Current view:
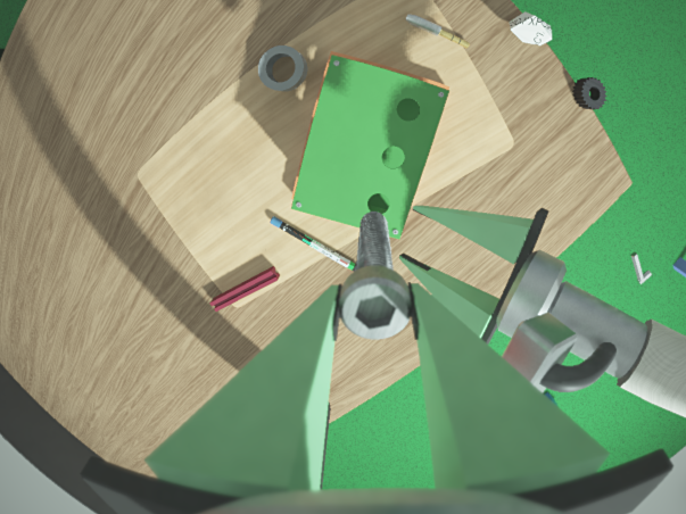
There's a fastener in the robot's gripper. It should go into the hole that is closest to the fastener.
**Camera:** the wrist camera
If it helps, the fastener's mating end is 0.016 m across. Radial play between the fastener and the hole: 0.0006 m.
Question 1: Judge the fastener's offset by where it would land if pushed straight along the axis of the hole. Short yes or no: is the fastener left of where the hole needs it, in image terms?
Yes
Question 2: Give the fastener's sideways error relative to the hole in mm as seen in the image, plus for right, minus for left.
-4 mm
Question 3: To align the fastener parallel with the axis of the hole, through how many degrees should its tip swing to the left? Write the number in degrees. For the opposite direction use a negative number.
0
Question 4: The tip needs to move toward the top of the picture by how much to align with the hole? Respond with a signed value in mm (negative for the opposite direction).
-6
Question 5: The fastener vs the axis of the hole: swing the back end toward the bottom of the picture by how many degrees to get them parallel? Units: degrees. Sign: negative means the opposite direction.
1
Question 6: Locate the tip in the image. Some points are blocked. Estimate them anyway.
(373, 223)
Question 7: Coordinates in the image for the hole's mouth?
(378, 204)
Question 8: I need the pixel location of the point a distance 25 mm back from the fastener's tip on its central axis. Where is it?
(373, 238)
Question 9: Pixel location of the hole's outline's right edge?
(389, 204)
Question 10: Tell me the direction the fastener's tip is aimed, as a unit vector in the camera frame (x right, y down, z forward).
[0.02, -0.36, 0.93]
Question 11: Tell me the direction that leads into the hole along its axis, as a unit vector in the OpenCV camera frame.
[0.02, -0.37, 0.93]
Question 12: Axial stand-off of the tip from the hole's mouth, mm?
Unclear at this size: roughly 51 to 79 mm. A closer look would help.
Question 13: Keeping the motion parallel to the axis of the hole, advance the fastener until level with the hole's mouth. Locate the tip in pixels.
(373, 196)
